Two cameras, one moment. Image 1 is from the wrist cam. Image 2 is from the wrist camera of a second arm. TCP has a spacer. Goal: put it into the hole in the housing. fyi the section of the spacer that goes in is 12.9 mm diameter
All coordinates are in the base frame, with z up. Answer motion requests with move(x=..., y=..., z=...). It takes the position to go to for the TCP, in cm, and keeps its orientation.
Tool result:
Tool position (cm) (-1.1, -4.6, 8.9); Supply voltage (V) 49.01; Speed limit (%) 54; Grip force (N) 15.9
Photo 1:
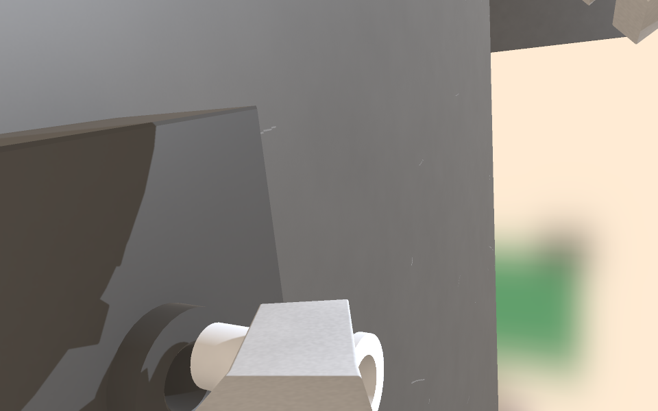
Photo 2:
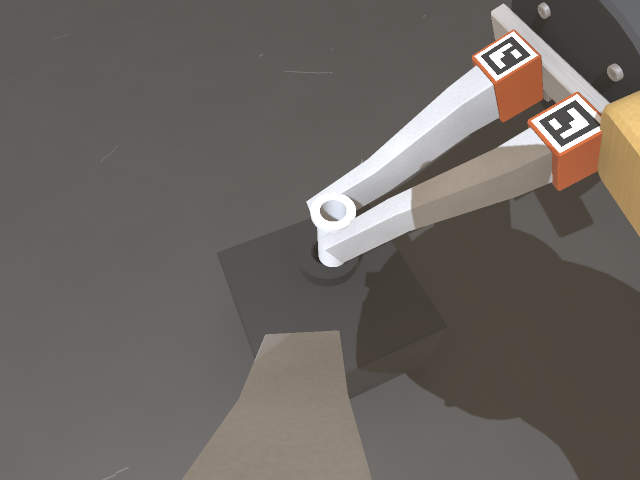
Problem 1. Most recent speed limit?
54%
